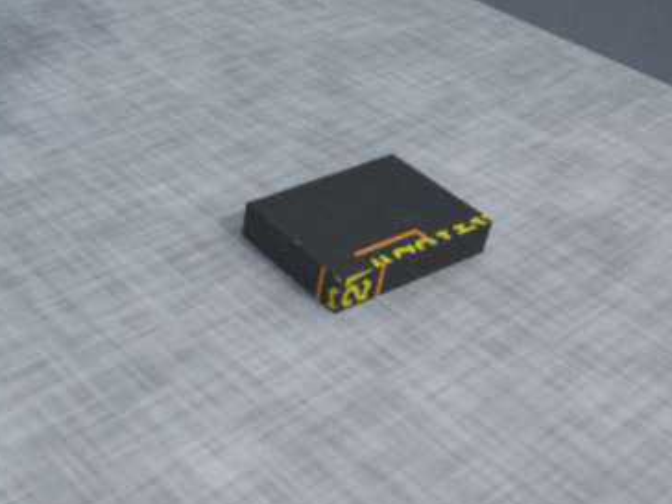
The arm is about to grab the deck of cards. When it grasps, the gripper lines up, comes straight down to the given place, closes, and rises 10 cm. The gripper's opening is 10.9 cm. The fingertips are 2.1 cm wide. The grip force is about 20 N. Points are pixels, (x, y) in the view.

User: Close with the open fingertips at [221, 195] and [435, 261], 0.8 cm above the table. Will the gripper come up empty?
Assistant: Yes
